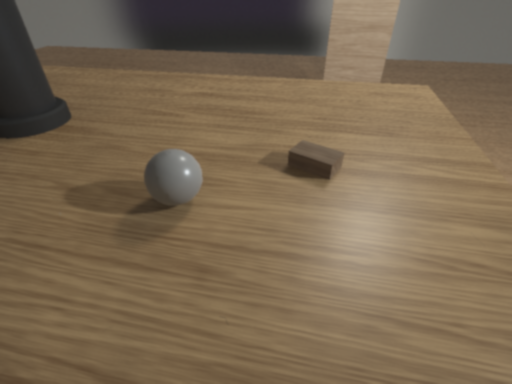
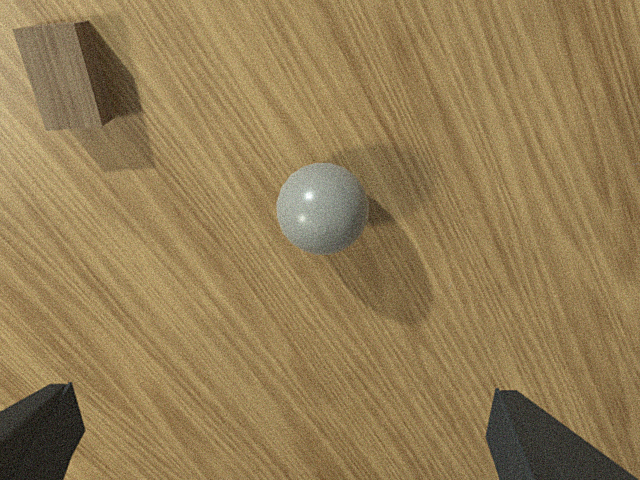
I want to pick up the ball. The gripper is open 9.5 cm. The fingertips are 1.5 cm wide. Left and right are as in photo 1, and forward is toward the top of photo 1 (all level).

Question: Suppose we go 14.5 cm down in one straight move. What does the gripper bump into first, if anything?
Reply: Nothing
